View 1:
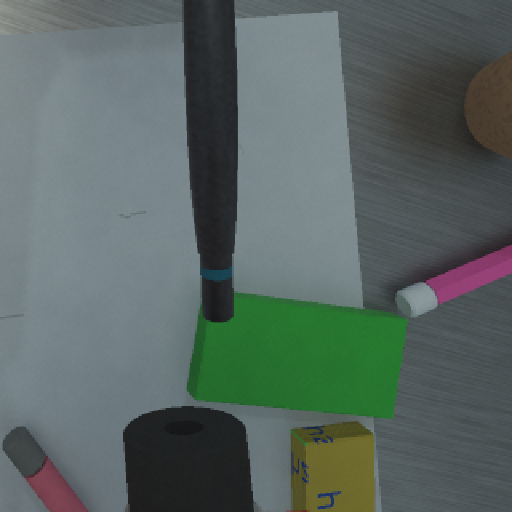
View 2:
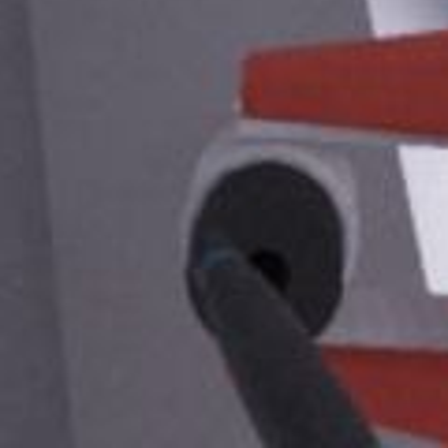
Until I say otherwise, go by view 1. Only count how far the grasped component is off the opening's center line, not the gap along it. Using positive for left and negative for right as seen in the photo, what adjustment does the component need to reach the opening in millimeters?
+6 mm
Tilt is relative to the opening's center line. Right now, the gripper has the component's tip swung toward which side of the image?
Left
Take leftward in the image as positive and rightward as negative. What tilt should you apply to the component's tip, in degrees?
-2.8°
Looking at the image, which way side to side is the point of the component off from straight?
Left
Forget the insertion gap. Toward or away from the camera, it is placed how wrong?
Too far away from the camera
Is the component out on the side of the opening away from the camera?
Yes
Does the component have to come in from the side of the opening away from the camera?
Yes
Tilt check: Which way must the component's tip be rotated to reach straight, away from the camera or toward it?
The tip must be rotated 16.0° toward the camera.
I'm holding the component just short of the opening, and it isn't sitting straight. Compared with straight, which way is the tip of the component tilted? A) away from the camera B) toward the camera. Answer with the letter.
A
